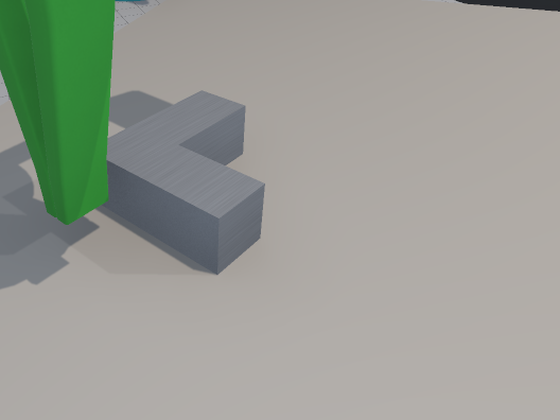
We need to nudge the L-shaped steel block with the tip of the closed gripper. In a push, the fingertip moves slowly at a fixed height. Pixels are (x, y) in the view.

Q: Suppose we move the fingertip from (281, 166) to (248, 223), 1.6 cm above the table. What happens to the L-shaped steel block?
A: It slides, and turns clockwise by about 20° (seen from above).
